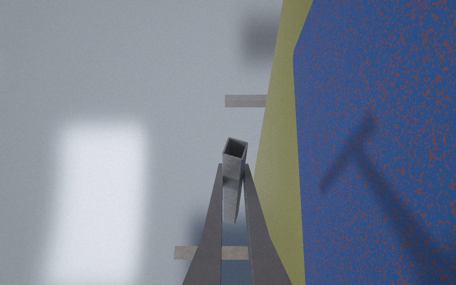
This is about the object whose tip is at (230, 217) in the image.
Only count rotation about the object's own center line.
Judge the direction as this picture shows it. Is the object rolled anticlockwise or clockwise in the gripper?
clockwise

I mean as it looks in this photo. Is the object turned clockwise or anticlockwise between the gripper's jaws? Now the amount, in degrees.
clockwise, 18°

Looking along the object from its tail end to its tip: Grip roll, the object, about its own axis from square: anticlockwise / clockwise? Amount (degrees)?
clockwise, 18°
